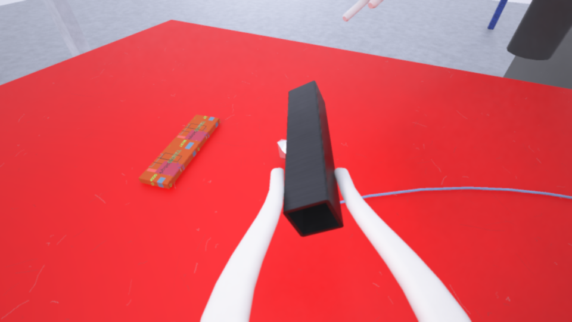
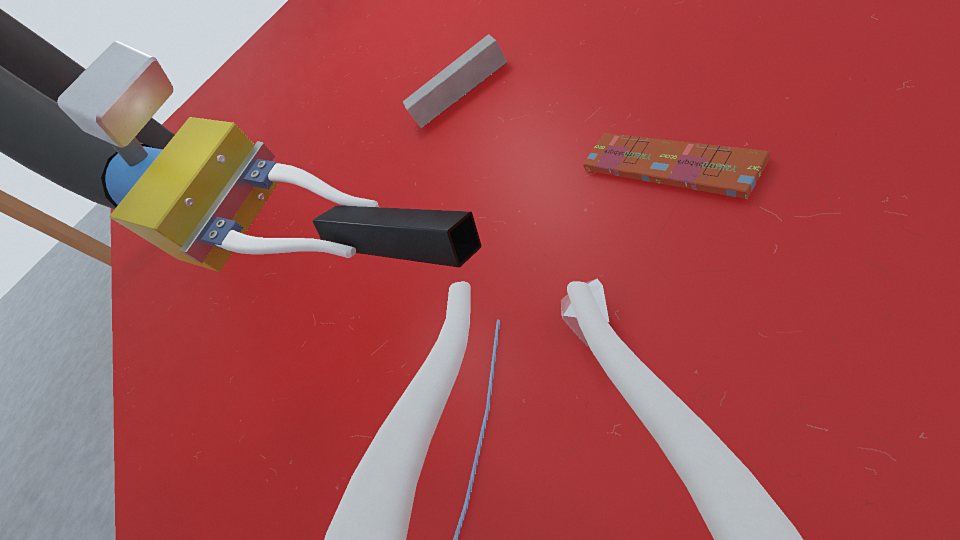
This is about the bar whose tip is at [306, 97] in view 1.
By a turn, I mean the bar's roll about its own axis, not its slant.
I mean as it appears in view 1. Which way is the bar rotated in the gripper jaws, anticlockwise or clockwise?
Anticlockwise
